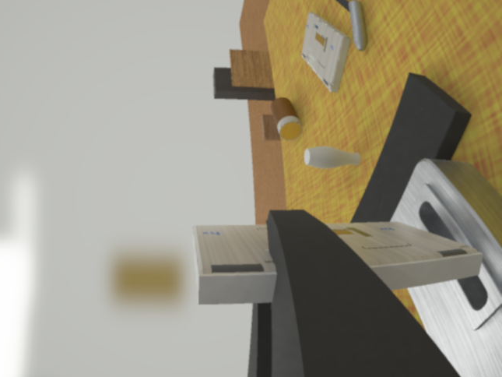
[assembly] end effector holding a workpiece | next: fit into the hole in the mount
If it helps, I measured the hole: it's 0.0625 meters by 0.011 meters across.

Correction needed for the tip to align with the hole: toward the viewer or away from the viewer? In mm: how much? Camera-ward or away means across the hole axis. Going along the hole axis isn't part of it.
1 mm toward
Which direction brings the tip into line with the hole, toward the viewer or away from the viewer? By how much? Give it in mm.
1 mm toward
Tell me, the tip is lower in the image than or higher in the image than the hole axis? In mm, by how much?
4 mm higher
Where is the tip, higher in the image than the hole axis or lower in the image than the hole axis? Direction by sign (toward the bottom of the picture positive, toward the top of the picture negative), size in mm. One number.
-4
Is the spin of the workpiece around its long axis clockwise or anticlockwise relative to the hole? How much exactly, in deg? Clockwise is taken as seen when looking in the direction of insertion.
32° anticlockwise
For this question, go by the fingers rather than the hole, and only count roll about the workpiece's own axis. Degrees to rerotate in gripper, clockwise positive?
+32°
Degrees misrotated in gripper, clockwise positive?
-32°
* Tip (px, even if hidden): (431, 244)
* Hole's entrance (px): (451, 251)
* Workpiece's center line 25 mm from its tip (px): (389, 247)
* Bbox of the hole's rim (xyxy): [418, 203, 487, 309]
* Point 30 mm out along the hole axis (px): (404, 256)
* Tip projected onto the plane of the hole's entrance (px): (449, 242)
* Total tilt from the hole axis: 0°
